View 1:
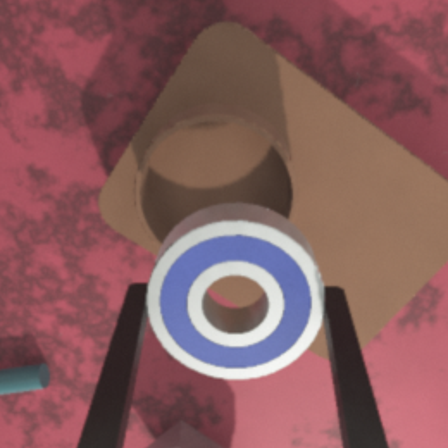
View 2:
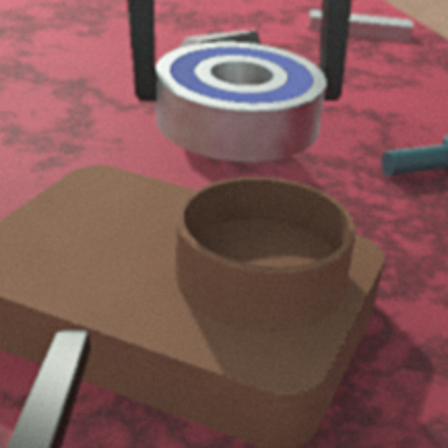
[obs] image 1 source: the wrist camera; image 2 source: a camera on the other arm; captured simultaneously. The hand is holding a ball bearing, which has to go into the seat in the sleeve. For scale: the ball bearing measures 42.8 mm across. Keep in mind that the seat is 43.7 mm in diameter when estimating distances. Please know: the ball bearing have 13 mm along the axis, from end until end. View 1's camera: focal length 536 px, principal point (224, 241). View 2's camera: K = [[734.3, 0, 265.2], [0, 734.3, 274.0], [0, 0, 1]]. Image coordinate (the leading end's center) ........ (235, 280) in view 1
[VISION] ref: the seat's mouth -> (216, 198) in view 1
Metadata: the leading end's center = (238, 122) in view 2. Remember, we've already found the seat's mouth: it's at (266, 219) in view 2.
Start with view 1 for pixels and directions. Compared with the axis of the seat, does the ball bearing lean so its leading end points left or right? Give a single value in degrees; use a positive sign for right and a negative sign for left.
0.1
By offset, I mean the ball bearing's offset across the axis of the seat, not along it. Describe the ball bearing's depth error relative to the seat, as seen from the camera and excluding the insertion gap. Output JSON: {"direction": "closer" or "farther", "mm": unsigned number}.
{"direction": "farther", "mm": 15.2}
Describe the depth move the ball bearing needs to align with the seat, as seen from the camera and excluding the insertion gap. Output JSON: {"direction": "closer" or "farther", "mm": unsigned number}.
{"direction": "closer", "mm": 15.2}
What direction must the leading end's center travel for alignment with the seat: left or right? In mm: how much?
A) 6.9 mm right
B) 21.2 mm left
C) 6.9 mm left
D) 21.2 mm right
C
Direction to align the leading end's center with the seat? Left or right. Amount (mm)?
6.9 mm left
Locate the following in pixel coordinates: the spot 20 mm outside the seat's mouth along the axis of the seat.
(212, 224)
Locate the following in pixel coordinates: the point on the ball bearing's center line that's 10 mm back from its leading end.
(235, 298)
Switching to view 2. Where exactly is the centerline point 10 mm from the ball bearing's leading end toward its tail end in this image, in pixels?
(240, 85)
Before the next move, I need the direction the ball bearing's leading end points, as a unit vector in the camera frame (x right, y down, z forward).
[-0.09, 0.79, 0.60]
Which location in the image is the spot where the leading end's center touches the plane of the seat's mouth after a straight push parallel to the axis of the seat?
(234, 190)
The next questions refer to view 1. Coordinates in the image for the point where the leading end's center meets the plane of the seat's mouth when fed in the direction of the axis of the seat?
(236, 248)
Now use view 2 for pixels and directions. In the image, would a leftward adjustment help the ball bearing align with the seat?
No
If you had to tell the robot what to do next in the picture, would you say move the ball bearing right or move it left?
I'd say move it right.
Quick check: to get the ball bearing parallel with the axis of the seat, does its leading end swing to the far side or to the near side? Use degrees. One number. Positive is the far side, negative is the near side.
-1.6
